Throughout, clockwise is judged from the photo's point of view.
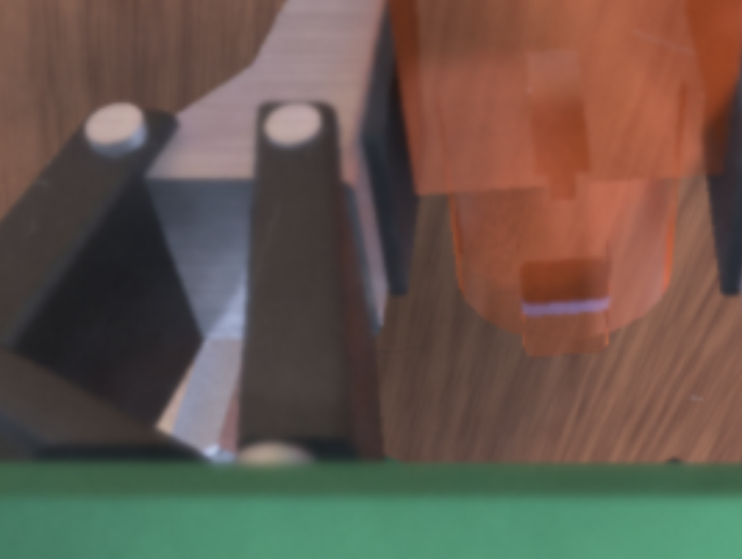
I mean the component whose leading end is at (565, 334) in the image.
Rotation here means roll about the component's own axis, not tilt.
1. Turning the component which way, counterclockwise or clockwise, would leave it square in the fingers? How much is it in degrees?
5° clockwise
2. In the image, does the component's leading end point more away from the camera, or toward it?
away
